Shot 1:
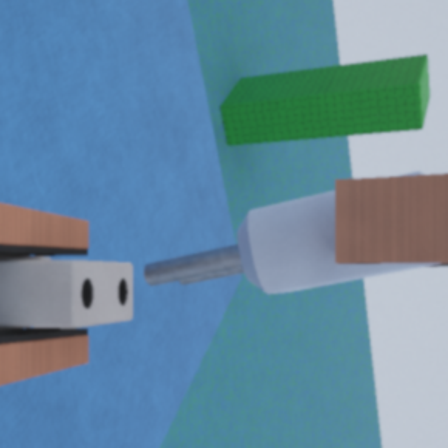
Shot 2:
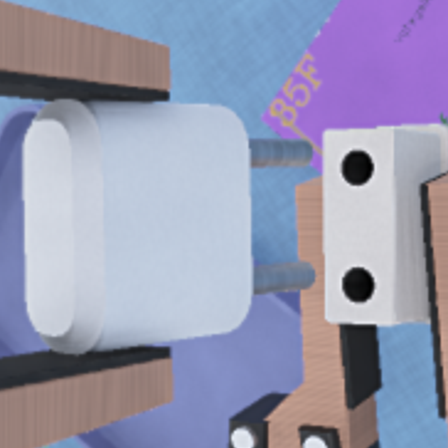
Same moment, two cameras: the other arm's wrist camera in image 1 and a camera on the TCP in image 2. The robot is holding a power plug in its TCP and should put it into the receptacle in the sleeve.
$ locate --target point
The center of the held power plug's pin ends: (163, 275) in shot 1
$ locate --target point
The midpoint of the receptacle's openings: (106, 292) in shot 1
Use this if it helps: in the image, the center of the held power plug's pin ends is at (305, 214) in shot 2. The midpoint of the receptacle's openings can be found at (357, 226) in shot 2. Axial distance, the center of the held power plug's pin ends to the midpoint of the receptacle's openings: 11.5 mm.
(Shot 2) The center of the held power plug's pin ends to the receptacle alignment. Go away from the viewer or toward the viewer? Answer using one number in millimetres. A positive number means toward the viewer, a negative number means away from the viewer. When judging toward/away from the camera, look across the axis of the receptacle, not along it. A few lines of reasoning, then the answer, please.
Shot 2: tip at (305, 214), receptacle at (357, 226)
Shot 1: tip at (163, 275), receptacle at (106, 292)
Let g be the gap along the axis, d the offset away from shot 2's camera, and s the offset downward in shot 2
s ≈ -2.3 mm
In shot 2 it looks 8.0 mm out along the axis: 0.43 g + 0.9 d + 0.01 s = 8.0
In shot 1 it looks 11.4 mm out along the axis: 0.93 g - 0.02 d - 0.38 s = 11.4
Solving: g = 11.4 mm, d = 3.5 mm
=> 3.5

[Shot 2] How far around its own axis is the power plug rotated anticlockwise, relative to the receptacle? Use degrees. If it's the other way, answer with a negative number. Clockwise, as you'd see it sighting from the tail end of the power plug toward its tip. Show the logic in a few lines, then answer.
Across its tip, its midline runs from (304, 139) to (307, 288)
Matched to the receptacle, that would run from (304, 139) to (307, 288)
So it's rolled about 0°
=> 0

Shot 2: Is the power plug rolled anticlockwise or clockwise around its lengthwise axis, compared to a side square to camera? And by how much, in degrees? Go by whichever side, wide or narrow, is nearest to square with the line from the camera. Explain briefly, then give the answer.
Across its tip, its midline runs from (304, 139) to (307, 288)
Square to the camera, that would run from (301, 139) to (309, 288)
So it's rolled about 3° clockwise
=> 3 deg clockwise

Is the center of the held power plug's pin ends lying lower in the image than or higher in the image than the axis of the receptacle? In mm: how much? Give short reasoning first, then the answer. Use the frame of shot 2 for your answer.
Tip at (305, 214), receptacle at (357, 226)
Gap along the axis ≈ 11.5 mm
Pushed straight in, it lands at (338, 213)
Its miss has a component of 14.0 px toward the top of the picture
Scale that way ≈ 6.15 px/mm
Offset = 14.0 / 6.15 = 2.3 mm
=> 2.3 mm higher

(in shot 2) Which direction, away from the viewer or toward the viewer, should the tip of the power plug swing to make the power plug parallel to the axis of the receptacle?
away

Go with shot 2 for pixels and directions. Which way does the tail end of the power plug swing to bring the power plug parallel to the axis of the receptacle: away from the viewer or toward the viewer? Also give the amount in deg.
11 deg toward
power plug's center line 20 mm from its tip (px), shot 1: (263, 254)
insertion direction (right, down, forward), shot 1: [-0.91, 0.00, 0.41]
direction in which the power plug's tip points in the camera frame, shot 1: [-0.89, 0.19, 0.42]
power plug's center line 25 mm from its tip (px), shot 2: (195, 220)
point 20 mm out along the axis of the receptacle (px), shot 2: (299, 229)
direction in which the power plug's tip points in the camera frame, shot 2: [0.71, -0.02, 0.70]
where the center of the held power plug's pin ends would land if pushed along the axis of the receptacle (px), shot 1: (110, 275)
